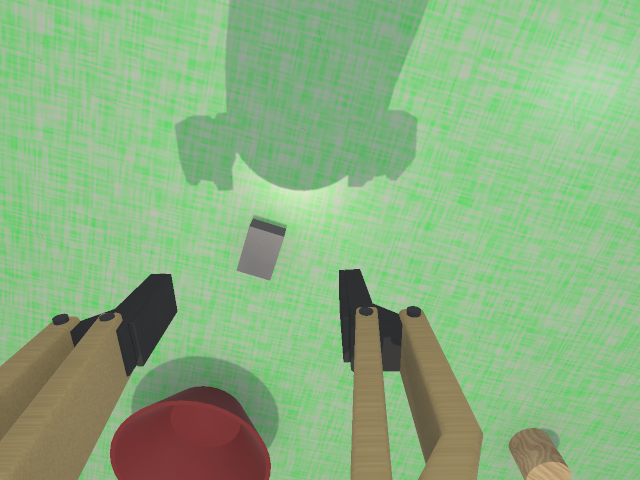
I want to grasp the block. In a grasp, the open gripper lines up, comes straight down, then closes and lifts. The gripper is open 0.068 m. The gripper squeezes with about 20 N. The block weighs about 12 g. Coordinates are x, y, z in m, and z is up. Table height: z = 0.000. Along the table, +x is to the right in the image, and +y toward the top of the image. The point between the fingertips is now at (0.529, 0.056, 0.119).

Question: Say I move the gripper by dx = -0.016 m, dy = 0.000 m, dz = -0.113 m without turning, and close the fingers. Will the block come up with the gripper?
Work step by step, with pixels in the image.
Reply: Open fingertips: (206, 212) and (308, 209)
Their height above the table: 0.006 m
Way in: clear.
The fingers overlap it by 0.011 m from their tips.
They only catch its edge, so the first finger pushes it aside.
Answer: No.

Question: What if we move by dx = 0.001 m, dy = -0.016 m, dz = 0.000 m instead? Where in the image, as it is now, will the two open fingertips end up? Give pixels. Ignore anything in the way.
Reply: (182, 326) and (340, 323)

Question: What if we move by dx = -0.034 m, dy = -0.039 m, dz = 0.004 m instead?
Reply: (106, 375) and (260, 372)
